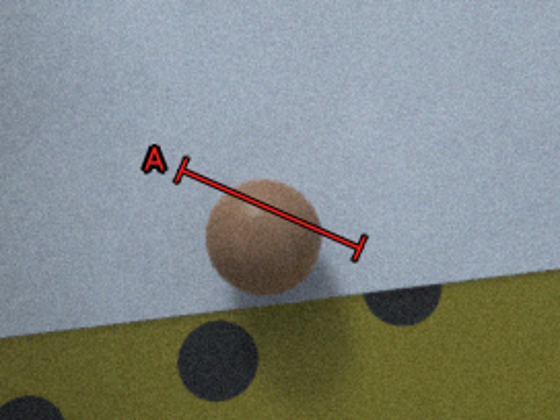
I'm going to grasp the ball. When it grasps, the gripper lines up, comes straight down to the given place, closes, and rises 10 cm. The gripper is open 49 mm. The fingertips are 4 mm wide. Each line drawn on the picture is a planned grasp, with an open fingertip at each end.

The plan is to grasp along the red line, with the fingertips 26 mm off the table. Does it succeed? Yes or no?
No
